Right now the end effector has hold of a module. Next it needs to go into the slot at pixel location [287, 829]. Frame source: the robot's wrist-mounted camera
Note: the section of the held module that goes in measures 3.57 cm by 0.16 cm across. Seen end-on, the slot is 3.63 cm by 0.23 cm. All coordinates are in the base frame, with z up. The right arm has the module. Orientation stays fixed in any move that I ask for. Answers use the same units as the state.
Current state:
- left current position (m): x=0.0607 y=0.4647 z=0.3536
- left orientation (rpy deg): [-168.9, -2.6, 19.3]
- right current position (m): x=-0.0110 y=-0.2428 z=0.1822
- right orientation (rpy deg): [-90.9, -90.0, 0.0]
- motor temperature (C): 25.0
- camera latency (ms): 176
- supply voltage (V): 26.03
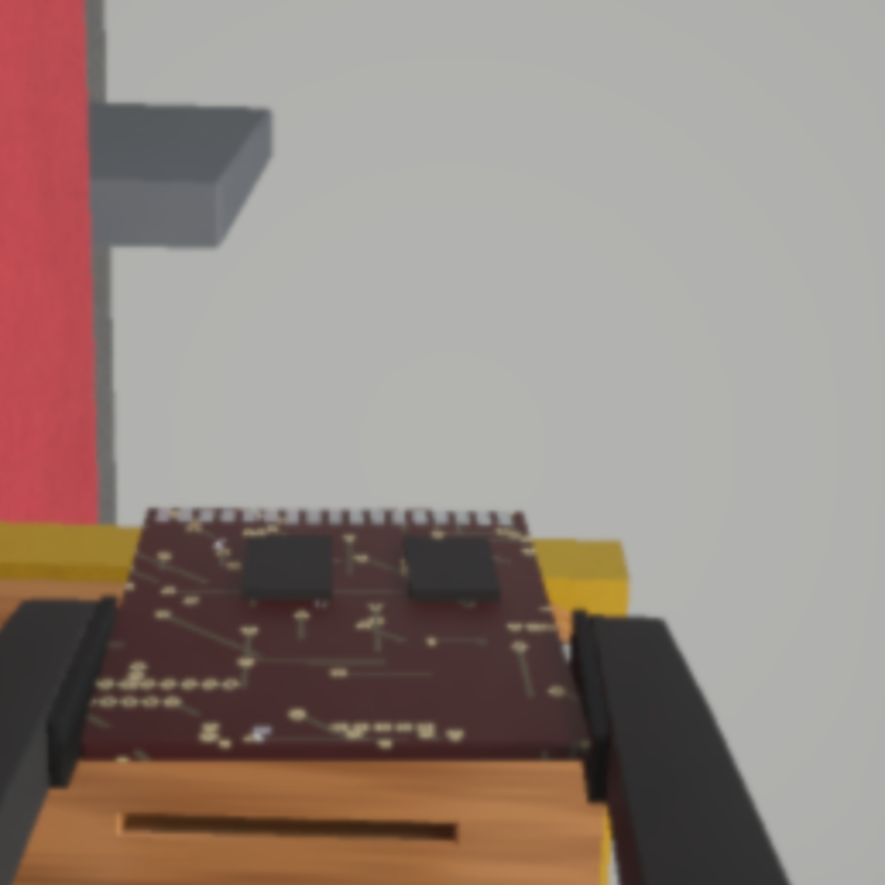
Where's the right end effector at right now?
x=-0.0110 y=-0.2428 z=0.1822
